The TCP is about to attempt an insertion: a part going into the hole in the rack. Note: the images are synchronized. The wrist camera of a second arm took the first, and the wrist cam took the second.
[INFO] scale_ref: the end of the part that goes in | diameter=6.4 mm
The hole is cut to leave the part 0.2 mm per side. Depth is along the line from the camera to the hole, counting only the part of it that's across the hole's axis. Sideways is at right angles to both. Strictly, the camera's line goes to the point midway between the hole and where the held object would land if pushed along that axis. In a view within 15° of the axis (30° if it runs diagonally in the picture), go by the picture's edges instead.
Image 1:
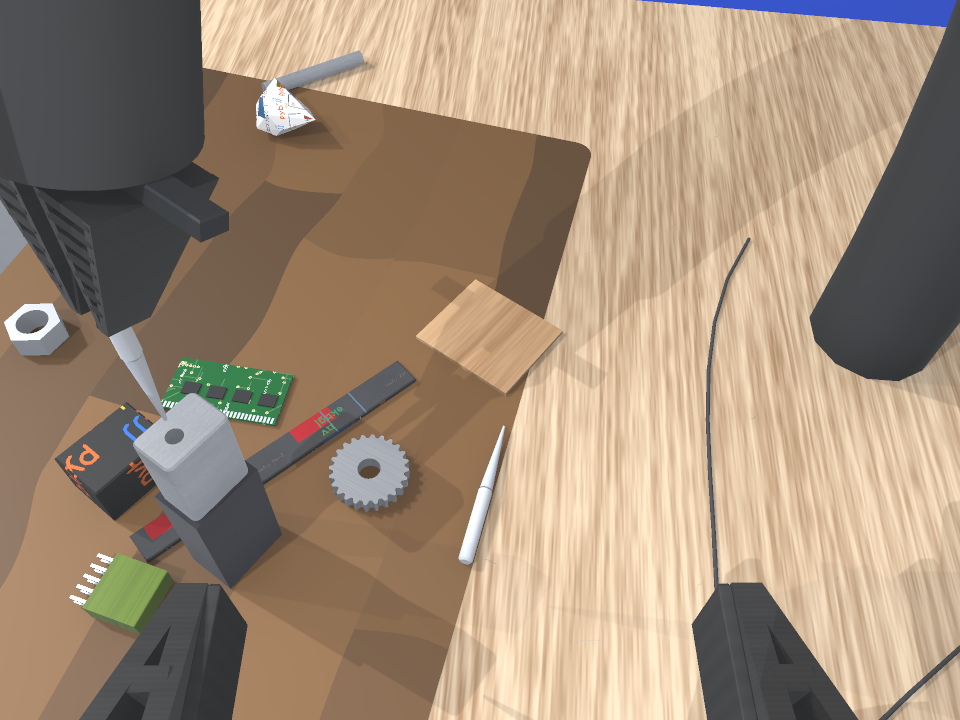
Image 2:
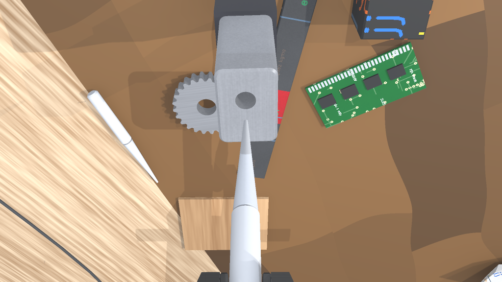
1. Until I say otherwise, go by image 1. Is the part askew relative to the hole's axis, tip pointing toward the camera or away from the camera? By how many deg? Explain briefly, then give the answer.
Tip at (165, 419)
30 mm back along its center line: (139, 369)
If it were straight, that would be at (139, 369)
The difference has a component of 0.4 px toward the camera
At about 2.39 px/mm, that's 0.4 / 2.39 = 0.2 mm
Its tail end leans asin(0.2 / 30) = 0° that way
=> 0°
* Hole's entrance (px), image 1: (174, 436)
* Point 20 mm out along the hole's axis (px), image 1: (158, 405)
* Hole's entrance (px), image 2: (245, 100)
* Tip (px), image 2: (245, 121)
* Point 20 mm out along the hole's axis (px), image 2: (245, 138)
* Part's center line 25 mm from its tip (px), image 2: (245, 176)
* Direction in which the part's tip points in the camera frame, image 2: [-0.01, -0.62, 0.78]
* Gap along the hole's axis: 11.5 mm
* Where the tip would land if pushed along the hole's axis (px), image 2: (245, 100)
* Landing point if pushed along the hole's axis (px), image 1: (174, 436)
